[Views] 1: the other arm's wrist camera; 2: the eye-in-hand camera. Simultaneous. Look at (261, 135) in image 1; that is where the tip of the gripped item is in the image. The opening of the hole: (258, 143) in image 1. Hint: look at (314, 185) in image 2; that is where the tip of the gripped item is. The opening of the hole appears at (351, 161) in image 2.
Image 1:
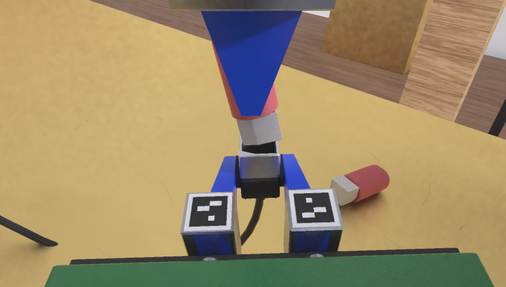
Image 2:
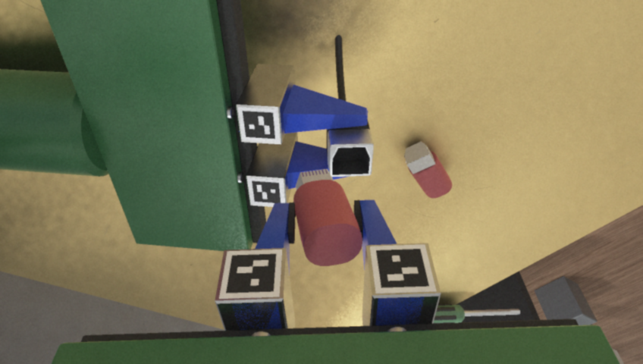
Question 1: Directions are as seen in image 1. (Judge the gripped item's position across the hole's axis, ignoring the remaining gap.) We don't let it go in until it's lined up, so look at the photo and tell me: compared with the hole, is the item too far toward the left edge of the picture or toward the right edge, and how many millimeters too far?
Toward the right edge, 1.2 mm
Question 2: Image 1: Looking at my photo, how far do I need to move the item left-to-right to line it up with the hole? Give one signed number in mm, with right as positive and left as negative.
-1.2 mm
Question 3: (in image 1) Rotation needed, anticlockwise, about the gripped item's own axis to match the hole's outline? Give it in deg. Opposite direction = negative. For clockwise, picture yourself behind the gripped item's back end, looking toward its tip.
-2
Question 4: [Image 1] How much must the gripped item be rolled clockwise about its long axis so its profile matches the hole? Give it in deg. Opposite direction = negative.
2
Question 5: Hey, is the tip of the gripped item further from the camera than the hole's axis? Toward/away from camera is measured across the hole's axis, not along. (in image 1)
No
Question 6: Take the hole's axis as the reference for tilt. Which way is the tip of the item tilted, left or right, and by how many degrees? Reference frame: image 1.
Right, 11 degrees
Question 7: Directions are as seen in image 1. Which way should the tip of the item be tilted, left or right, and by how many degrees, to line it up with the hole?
Left, 11 degrees
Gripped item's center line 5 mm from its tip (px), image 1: (258, 122)
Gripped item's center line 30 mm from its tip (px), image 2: (328, 228)
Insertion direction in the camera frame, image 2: [-0.05, -0.64, 0.77]
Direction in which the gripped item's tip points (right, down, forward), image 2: [-0.16, -0.47, 0.87]
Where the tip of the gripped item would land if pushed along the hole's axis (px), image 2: (313, 164)
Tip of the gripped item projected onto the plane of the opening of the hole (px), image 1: (262, 165)
